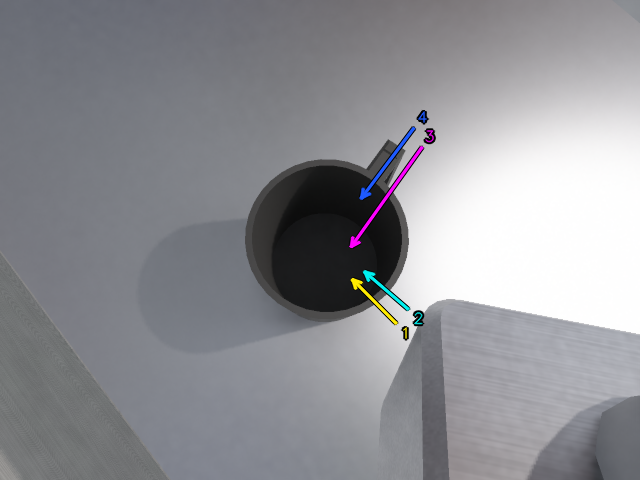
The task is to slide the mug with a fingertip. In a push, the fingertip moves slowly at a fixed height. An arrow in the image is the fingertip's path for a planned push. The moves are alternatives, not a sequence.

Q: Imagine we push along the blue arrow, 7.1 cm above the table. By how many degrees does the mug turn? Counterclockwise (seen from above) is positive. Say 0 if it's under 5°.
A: 0

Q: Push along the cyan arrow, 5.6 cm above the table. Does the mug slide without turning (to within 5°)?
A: Yes.

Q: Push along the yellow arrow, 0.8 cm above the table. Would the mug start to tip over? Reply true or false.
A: false
